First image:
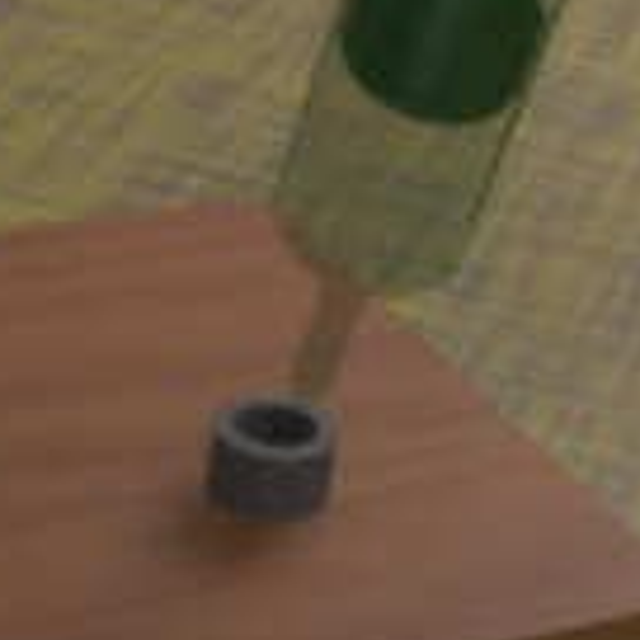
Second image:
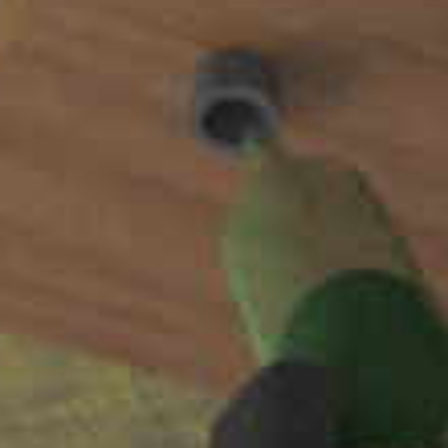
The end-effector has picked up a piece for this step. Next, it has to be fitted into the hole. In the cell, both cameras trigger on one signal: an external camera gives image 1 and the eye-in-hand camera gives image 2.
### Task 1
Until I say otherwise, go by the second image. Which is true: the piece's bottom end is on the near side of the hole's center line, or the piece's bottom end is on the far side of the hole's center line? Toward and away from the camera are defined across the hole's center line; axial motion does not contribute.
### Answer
Near side
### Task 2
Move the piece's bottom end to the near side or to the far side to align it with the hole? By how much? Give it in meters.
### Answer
0.0050 m to the far side
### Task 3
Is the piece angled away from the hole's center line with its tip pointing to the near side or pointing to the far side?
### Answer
Far side
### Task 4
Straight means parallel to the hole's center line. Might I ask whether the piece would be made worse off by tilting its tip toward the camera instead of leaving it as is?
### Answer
No
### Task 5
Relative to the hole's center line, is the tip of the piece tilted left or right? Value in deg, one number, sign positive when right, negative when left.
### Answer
-12
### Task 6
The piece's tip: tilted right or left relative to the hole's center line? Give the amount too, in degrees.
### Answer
12° left
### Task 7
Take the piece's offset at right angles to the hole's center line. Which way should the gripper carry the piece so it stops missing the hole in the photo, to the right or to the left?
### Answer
It should carry it to the left.
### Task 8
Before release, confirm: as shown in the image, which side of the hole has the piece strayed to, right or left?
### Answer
Right
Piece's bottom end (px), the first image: [308, 387]
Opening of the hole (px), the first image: [276, 425]
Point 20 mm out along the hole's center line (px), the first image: [303, 218]
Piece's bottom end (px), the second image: [258, 135]
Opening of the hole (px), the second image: [233, 121]
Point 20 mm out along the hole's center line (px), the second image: [225, 261]
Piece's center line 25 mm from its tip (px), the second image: [310, 248]
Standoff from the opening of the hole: 0.0071 m
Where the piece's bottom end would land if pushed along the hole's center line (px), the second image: [259, 89]
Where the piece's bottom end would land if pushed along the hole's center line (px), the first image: [298, 459]
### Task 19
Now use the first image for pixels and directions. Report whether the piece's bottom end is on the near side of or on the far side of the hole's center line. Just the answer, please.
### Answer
Near side
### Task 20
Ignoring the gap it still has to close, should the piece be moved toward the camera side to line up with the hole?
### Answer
No
